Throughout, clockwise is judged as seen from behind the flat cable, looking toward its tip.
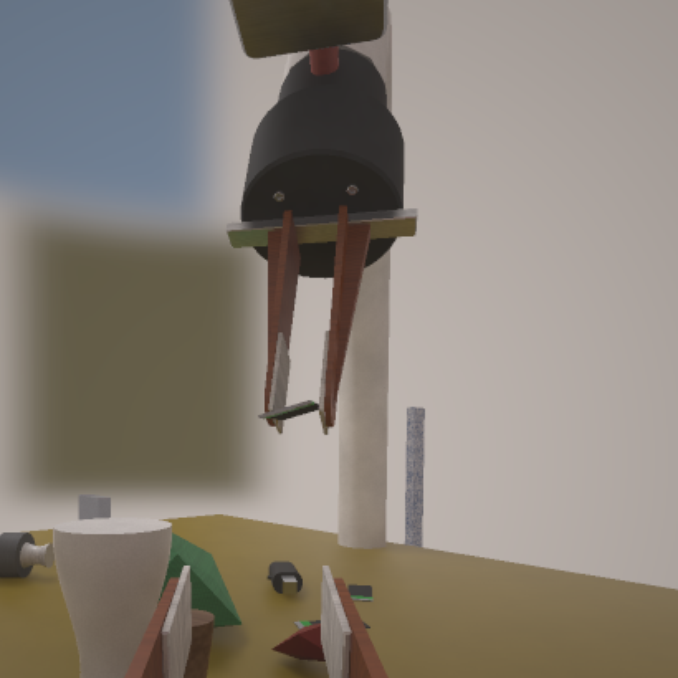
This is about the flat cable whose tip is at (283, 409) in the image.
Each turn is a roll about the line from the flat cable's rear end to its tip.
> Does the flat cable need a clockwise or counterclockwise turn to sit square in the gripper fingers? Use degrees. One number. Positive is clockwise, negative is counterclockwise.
-16.9
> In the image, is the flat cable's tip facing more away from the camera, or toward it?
toward
